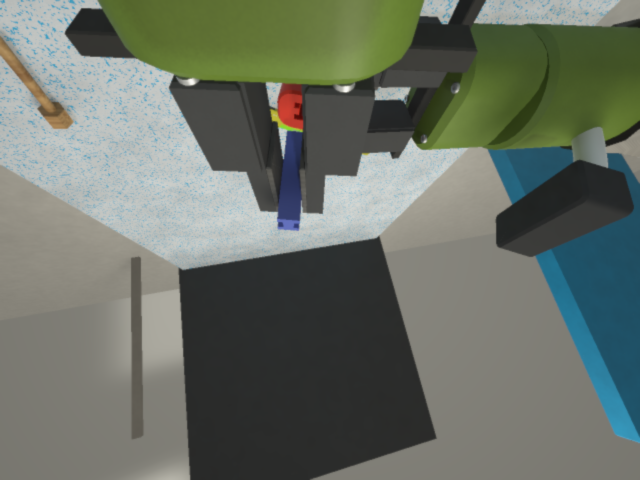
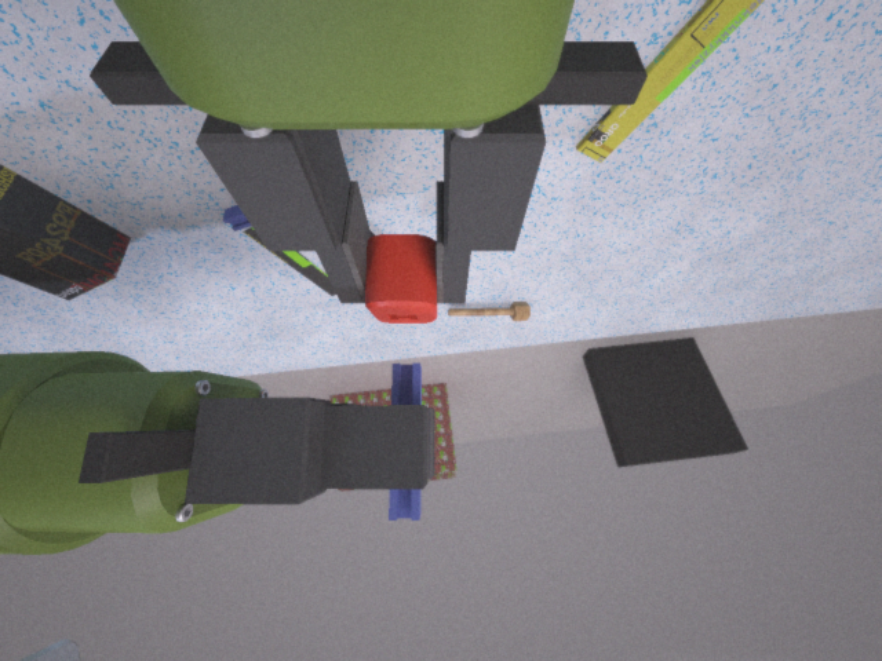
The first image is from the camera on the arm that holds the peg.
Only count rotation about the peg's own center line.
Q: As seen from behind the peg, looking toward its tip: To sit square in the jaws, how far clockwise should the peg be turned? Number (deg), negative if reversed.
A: -6
